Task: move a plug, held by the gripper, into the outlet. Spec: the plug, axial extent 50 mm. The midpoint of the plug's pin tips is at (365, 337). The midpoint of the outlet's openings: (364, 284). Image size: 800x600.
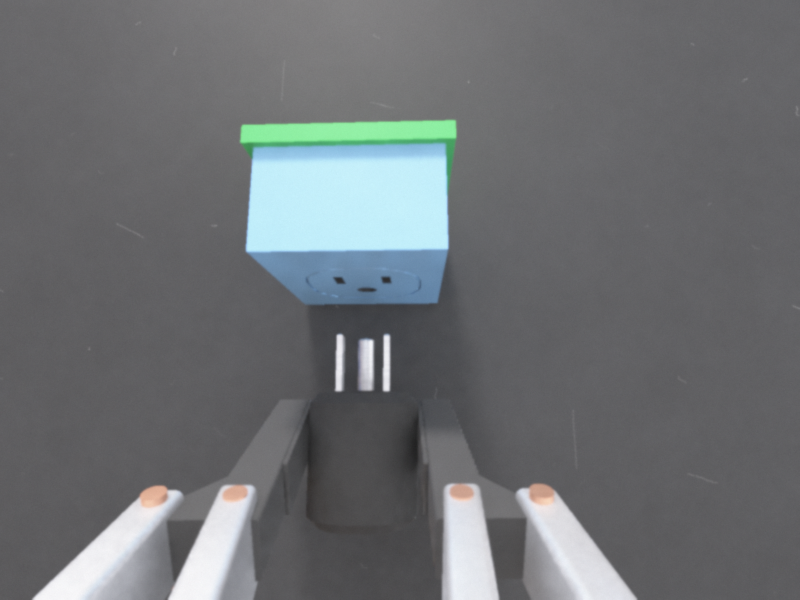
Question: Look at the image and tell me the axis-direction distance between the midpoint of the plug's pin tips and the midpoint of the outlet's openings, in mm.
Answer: 14 mm
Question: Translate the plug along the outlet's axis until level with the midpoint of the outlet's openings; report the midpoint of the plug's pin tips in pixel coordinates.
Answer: (365, 290)
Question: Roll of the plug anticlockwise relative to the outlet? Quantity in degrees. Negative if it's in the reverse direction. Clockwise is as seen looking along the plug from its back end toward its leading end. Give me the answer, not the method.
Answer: -3
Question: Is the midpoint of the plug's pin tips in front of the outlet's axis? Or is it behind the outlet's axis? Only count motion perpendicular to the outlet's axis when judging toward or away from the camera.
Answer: Behind
